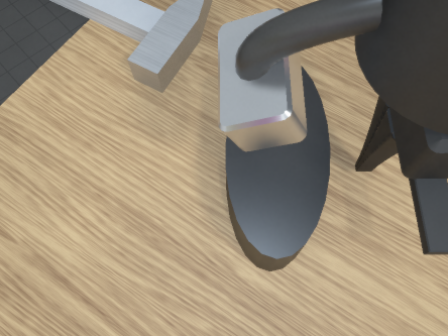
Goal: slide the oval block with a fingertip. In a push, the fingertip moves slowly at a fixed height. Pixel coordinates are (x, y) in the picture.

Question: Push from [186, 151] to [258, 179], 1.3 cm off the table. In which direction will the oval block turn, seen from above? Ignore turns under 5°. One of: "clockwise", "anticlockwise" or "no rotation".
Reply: anticlockwise
